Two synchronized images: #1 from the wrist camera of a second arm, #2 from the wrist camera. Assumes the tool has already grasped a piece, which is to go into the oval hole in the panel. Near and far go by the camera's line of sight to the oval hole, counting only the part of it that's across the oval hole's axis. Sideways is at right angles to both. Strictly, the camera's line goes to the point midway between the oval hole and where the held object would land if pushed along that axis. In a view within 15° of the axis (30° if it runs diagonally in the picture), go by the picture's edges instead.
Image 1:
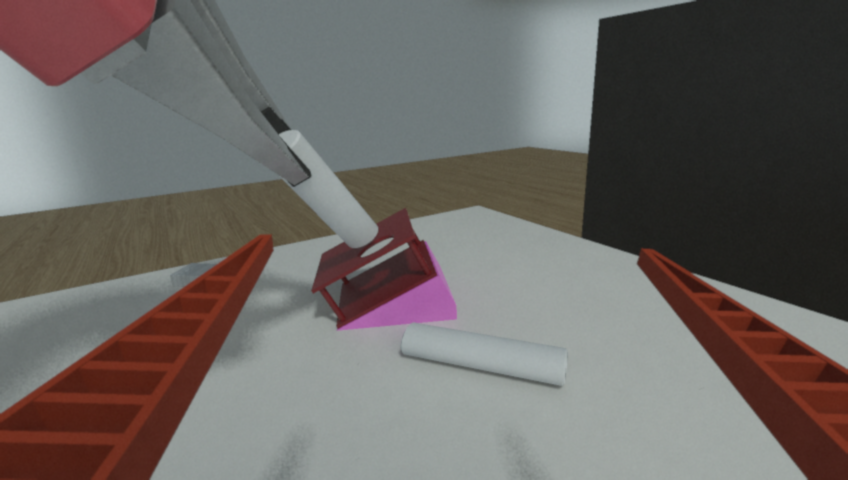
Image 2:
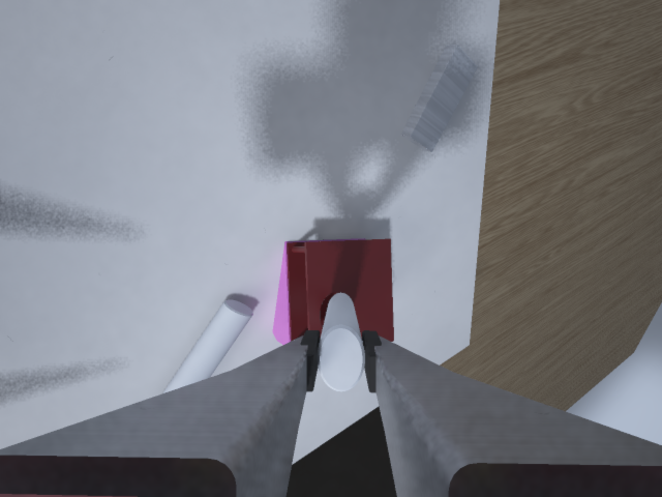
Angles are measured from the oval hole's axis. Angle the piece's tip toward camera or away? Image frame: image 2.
toward
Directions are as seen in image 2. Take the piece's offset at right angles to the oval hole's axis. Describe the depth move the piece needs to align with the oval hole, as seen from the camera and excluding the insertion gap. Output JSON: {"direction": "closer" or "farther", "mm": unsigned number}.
{"direction": "farther", "mm": 2.8}
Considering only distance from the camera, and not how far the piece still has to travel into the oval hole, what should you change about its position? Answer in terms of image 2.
Move it farther from the camera
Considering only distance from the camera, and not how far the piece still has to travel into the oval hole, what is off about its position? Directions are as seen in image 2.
It is too close to the camera
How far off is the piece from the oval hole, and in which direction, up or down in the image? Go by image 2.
3.3 mm up
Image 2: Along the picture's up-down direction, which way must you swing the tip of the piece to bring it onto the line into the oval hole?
Downward
